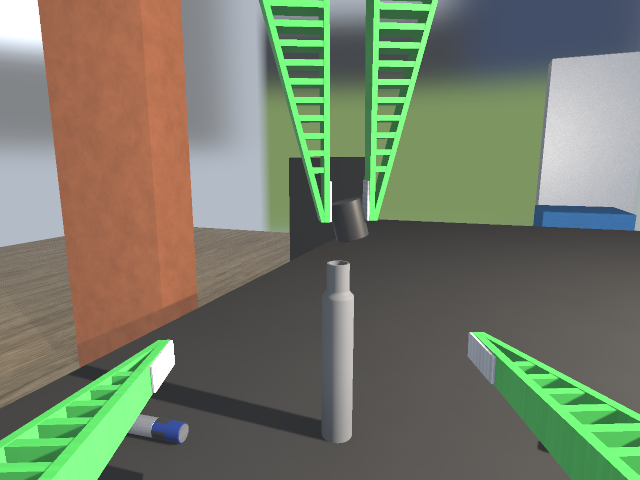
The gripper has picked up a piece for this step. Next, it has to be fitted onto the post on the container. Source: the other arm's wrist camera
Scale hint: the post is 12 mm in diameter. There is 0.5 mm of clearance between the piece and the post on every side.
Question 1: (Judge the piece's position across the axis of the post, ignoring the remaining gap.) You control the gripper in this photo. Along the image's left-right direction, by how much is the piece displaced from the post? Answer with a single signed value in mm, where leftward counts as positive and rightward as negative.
-7.4 mm

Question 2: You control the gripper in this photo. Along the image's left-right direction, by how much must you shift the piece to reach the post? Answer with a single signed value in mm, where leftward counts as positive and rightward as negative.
+7.4 mm

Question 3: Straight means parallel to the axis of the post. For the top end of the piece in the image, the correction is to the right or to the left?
right

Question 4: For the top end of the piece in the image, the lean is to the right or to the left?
left
